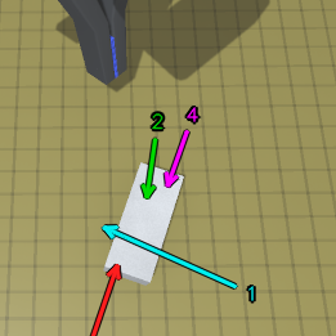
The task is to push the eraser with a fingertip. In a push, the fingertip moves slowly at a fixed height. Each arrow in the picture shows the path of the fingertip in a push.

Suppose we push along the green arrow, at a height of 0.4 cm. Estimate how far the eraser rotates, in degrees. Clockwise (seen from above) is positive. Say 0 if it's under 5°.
0
